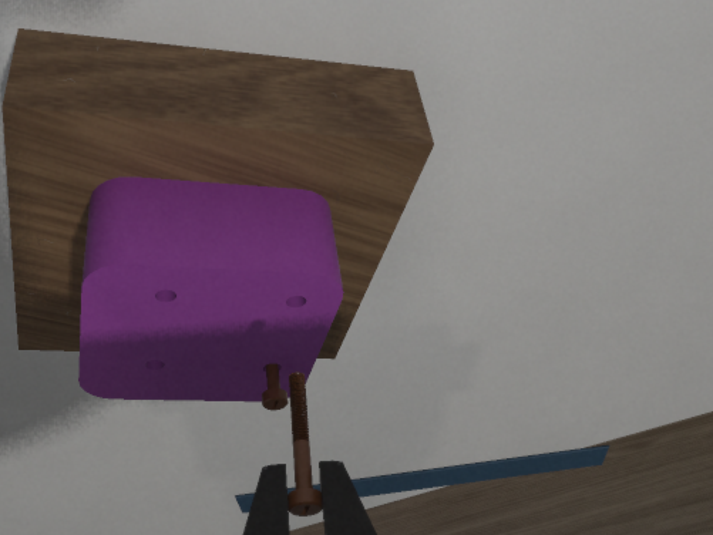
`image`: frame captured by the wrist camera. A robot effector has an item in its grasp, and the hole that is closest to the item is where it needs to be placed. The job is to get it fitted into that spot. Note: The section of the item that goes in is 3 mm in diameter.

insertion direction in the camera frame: [-0.09, -0.75, 0.65]
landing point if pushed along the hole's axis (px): (287, 283)
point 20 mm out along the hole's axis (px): (306, 390)
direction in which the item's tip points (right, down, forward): [-0.05, -0.75, 0.66]
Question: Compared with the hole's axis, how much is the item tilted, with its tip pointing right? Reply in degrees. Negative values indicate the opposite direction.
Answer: 2
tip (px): (296, 375)
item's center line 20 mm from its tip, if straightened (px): (307, 483)
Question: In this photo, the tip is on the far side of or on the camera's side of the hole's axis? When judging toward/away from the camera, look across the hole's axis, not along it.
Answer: camera's side
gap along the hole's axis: 20.5 mm
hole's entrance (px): (296, 301)
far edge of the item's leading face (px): (297, 379)
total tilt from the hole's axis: 2°
